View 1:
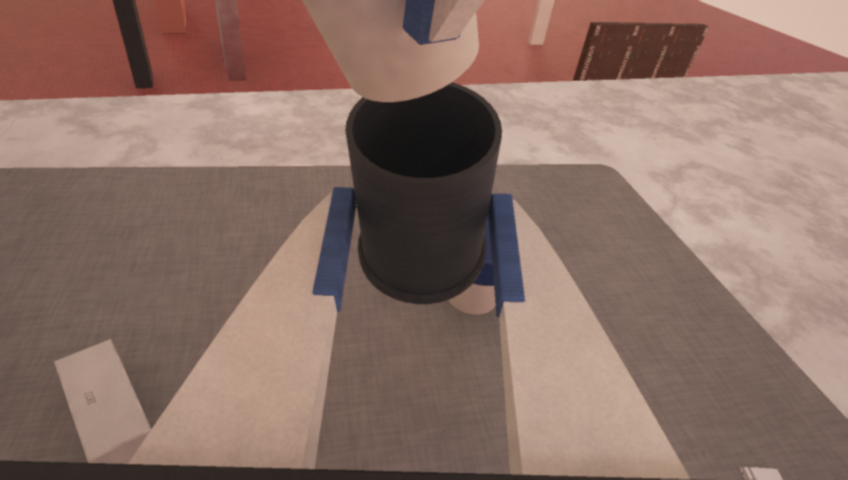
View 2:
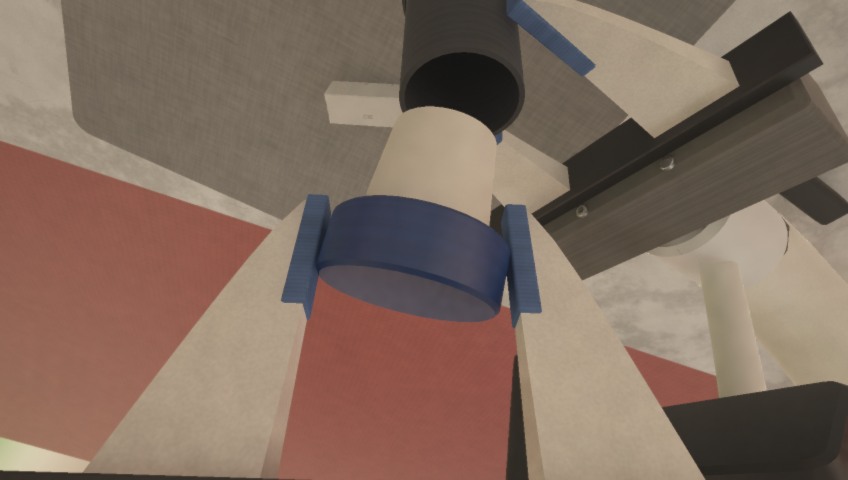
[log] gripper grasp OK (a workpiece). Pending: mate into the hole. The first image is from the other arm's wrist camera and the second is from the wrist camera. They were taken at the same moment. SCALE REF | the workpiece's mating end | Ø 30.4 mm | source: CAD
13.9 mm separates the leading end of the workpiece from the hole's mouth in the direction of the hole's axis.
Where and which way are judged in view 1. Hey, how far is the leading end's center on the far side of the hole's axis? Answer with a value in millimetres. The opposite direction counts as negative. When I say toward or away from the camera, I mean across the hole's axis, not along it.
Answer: 3
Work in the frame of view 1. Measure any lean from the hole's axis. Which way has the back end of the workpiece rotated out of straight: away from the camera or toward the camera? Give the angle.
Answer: Away from the camera, 3°
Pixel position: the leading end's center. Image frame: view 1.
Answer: (412, 58)
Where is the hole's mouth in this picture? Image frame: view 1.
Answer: (424, 126)
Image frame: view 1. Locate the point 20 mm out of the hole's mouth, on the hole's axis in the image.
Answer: (425, 40)
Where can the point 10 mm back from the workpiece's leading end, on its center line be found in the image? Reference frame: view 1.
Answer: (396, 9)
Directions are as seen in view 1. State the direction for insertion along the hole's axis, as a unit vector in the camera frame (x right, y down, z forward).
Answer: [-0.03, 0.59, 0.81]
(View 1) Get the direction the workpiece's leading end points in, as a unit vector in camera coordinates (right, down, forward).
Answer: [0.25, 0.60, 0.76]
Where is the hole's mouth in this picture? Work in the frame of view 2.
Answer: (461, 100)
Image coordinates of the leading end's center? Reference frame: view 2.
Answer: (445, 139)
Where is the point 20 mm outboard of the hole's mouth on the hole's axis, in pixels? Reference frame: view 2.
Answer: (462, 157)
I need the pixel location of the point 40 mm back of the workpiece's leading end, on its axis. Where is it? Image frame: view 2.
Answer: (408, 288)
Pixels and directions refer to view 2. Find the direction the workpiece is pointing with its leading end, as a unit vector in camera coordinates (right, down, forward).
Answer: [0.22, -0.92, 0.32]
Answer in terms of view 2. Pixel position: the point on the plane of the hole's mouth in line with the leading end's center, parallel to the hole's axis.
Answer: (445, 100)
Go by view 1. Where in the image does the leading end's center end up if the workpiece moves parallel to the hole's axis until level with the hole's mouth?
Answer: (412, 115)
